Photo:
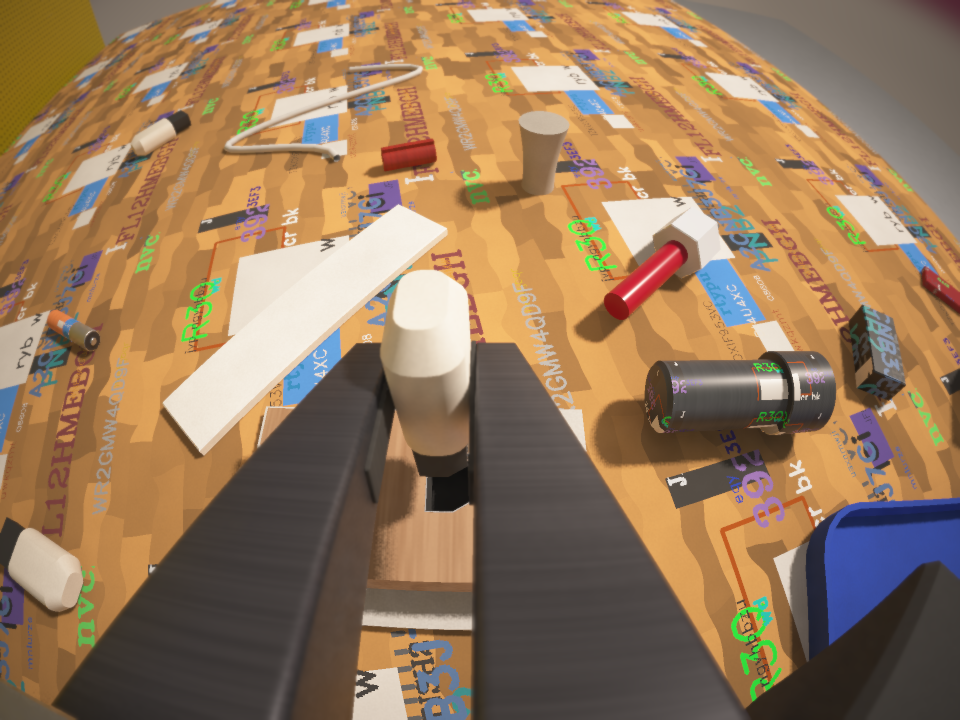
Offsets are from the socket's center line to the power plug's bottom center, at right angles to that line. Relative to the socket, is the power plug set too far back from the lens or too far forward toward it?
Too far back from the lens, 2 mm.
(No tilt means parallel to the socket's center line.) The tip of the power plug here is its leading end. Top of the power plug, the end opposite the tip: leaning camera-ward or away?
Away
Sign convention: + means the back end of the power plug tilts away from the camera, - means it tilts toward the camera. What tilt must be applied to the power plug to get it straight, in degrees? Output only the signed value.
-5.2
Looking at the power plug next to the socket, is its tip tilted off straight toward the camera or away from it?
Its tip is tilted off toward the camera.
